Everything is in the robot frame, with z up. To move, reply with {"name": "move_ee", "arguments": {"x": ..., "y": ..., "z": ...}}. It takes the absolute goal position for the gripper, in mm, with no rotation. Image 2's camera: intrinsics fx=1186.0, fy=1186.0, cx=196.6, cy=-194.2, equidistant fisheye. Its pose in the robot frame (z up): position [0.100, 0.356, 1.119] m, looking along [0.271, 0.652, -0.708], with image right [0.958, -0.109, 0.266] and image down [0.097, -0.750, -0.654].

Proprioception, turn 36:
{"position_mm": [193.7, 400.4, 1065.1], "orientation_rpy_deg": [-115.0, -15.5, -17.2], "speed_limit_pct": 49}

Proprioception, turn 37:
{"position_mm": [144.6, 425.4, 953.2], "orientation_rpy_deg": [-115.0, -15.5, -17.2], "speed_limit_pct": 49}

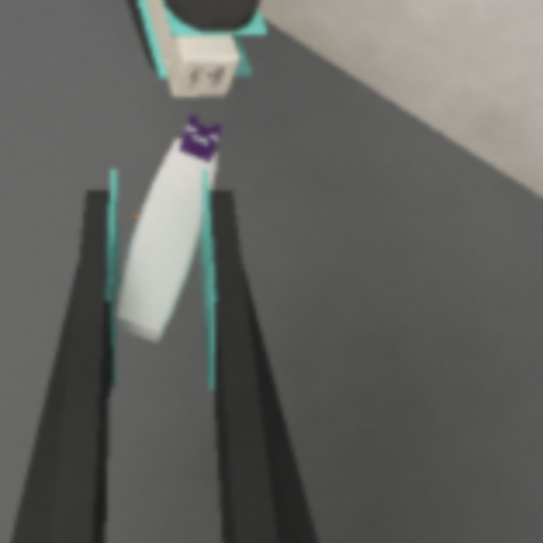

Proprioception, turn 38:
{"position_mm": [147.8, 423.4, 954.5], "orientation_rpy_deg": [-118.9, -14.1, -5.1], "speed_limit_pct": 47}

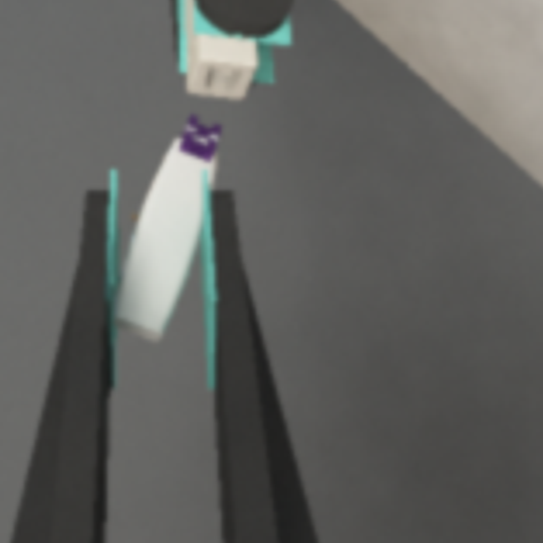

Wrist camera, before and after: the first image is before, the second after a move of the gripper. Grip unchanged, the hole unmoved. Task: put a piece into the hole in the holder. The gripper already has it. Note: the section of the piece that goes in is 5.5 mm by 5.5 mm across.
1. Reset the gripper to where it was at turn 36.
{"name": "move_ee", "arguments": {"x": 193.7, "y": 400.4, "z": 1065.1}}
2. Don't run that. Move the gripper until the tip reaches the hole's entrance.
{"name": "move_ee", "arguments": {"x": 153.9, "y": 435.3, "z": 950.7}}
